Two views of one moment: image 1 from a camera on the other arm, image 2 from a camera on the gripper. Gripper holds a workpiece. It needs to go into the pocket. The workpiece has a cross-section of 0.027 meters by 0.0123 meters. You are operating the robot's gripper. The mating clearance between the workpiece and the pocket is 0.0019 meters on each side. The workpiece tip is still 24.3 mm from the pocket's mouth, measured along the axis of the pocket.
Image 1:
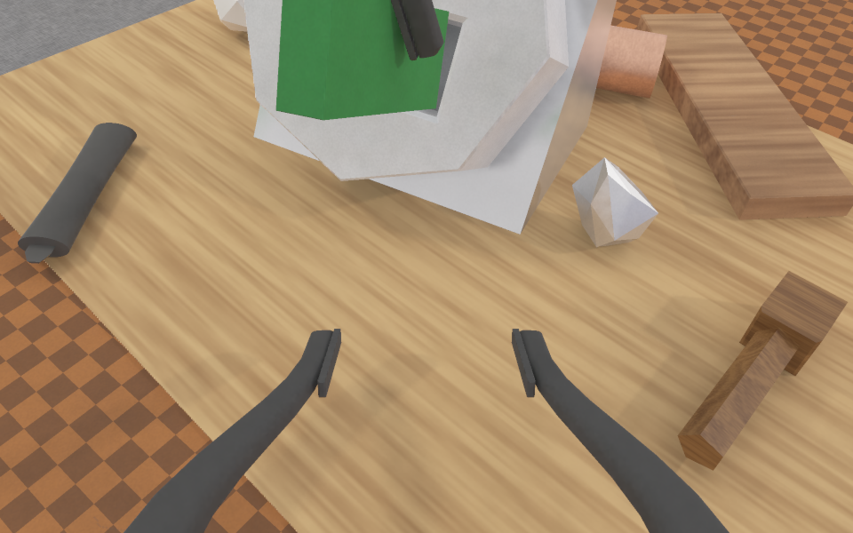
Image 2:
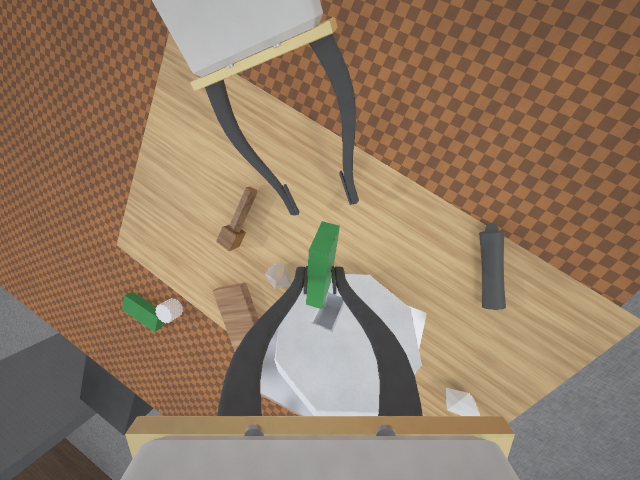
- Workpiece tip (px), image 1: (423, 58)
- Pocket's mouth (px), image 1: (425, 64)
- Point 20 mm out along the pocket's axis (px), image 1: (400, 57)
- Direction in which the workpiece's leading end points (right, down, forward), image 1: [0.41, -0.25, 0.88]
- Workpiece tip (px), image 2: (319, 292)
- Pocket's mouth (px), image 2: (329, 309)
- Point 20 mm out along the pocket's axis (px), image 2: (330, 297)
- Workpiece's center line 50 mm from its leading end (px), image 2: (323, 249)
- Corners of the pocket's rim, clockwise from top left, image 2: (327, 290), (344, 297), (331, 329), (313, 321)
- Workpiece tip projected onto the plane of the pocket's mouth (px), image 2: (318, 306)
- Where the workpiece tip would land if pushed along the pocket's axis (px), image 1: (452, 66)
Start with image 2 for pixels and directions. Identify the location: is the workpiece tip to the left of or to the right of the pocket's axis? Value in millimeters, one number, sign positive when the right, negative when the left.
-9.4
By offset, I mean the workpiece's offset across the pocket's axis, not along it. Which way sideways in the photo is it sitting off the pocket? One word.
left
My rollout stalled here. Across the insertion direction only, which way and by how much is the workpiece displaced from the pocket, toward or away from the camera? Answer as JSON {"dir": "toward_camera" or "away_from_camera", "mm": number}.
{"dir": "away_from_camera", "mm": 1.4}
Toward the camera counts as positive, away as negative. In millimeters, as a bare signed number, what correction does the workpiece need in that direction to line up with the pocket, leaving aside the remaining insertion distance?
1.4
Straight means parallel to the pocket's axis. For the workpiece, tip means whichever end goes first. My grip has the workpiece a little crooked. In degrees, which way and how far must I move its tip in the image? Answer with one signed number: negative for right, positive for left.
-2°
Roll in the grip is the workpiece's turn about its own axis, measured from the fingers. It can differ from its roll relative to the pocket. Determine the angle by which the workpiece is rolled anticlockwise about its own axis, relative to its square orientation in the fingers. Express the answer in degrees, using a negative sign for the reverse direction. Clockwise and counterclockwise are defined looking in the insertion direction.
-17
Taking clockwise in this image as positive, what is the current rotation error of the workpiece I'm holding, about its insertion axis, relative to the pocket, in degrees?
-7°
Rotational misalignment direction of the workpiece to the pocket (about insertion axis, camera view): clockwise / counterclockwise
counterclockwise
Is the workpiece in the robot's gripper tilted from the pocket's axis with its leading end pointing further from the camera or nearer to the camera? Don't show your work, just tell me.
Nearer
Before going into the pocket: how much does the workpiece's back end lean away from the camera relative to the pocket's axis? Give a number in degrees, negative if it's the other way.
4
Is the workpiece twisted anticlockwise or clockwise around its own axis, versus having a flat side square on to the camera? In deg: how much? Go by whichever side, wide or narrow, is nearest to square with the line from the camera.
Clockwise, 12°
